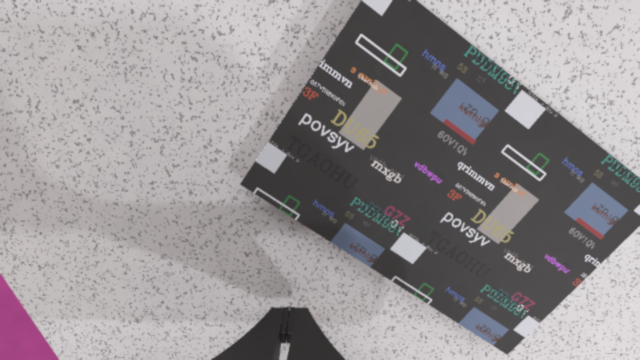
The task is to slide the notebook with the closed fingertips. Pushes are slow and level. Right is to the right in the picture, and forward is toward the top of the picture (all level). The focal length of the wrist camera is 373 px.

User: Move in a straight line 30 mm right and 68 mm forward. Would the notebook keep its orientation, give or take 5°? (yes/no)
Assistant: no

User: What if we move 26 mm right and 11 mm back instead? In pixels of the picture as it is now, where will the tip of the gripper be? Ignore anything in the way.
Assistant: (346, 331)

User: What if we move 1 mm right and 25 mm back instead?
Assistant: (294, 356)
